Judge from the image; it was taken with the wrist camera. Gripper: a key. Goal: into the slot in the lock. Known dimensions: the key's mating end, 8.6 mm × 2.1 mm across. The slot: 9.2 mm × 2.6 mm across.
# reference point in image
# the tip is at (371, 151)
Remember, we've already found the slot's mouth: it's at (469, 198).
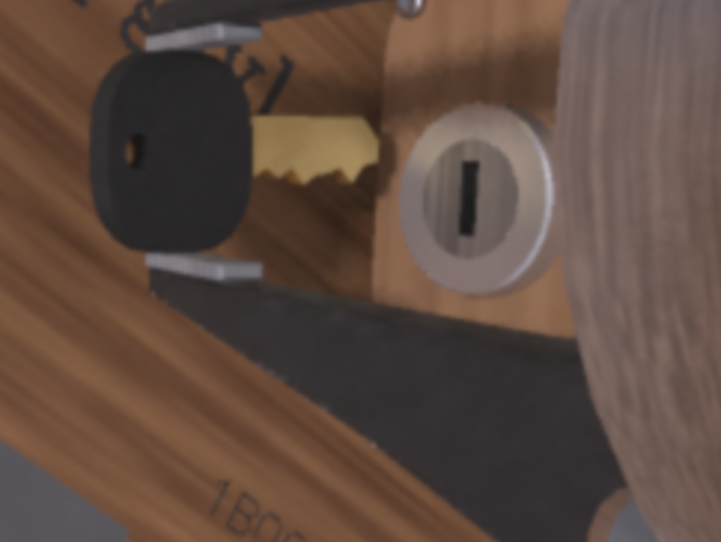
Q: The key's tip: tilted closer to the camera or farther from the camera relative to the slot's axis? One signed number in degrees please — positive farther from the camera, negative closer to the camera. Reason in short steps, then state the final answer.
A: If it were straight, the key would be seen about 46° from end-on
It's seen about 38° from end-on
Its tail end leans 46 - 38 = 8° closer to the camera, so its tip points farther from the camera
=> 8

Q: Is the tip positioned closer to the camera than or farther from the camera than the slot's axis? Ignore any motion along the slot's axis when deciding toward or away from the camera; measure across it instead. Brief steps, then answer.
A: Tip at (371, 151), slot at (469, 198)
Gap along the axis ≈ 3.1 mm
Pushed straight in, it lands at (389, 153)
Its miss has a component of 84.3 px farther from the camera
Scale that way ≈ 6.09 px/mm
Offset = 84.3 / 6.09 = 13.8 mm
=> farther

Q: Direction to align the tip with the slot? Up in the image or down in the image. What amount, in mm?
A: 4.5 mm down

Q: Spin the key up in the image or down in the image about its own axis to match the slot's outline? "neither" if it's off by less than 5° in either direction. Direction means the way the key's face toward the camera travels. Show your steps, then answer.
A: Across its tip, its midline runs from (371, 141) to (371, 161)
Matched to the slot, that would run from (371, 141) to (371, 161)
So it's rolled about 0°
=> neither

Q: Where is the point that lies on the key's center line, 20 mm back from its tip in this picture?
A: (266, 151)

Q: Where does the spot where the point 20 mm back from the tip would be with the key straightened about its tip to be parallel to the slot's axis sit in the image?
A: (250, 137)

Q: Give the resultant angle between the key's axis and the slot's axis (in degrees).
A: 9
